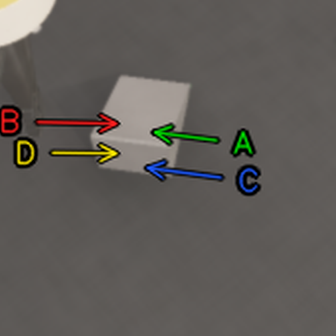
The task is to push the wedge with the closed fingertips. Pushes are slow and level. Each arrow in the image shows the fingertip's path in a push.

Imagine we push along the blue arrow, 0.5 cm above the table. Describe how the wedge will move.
It slides, and turns clockwise by about 20° (seen from above).

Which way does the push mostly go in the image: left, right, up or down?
left

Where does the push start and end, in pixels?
From [221, 177] to [148, 167]
